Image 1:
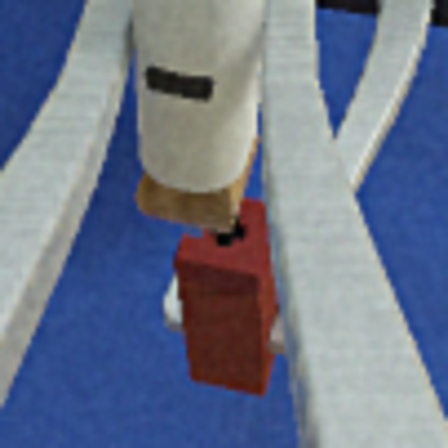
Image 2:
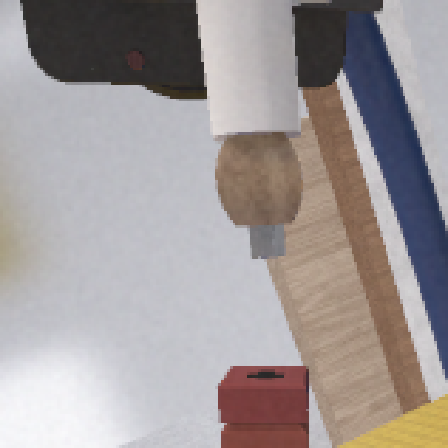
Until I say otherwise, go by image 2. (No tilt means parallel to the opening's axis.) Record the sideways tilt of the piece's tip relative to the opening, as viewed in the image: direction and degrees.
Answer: Right, 4°
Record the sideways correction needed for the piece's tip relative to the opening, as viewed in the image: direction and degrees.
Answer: Left, 4°
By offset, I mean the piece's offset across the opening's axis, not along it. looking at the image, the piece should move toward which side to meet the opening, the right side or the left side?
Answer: the left side
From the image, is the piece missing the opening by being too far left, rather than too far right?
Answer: No
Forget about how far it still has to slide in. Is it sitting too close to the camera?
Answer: No
